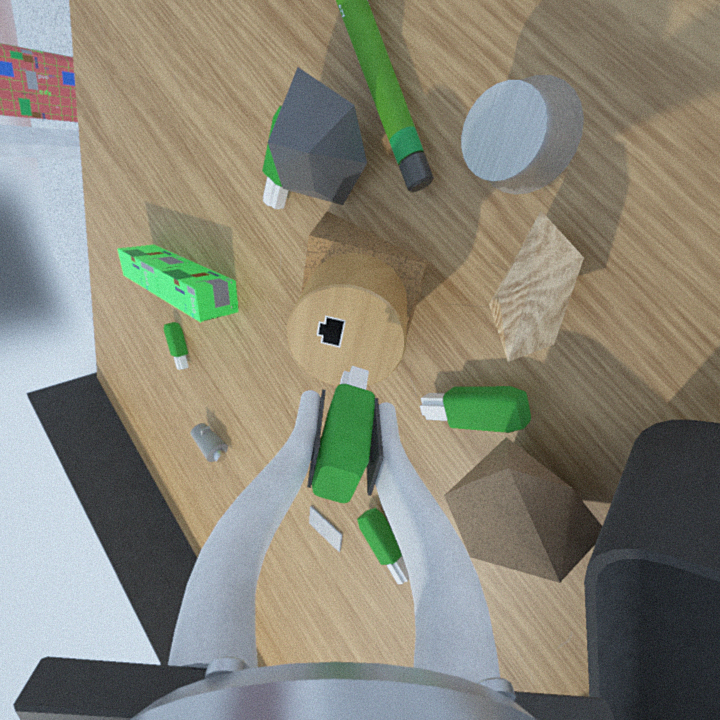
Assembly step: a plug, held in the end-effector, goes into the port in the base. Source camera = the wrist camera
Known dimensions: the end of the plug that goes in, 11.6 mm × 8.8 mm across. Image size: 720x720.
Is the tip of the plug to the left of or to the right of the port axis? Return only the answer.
Right
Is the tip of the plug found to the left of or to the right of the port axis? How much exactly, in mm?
14 mm right
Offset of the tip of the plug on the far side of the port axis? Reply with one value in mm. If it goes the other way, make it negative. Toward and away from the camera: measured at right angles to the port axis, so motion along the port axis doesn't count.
8
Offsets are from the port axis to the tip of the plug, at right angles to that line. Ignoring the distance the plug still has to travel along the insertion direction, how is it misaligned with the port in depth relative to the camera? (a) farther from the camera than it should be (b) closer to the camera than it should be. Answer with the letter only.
a
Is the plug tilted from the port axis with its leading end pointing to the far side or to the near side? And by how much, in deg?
1° to the far side
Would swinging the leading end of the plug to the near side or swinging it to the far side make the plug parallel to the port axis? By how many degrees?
1° to the near side
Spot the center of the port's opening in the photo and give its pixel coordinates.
(333, 331)
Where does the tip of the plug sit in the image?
(356, 379)
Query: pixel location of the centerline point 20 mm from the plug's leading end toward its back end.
(349, 414)
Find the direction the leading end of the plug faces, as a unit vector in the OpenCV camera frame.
[0.11, -0.55, 0.83]
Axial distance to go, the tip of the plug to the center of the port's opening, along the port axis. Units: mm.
17 mm
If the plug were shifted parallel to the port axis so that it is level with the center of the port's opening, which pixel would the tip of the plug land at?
(360, 355)
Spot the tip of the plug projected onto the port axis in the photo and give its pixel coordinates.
(325, 354)
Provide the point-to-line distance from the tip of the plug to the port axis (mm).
16
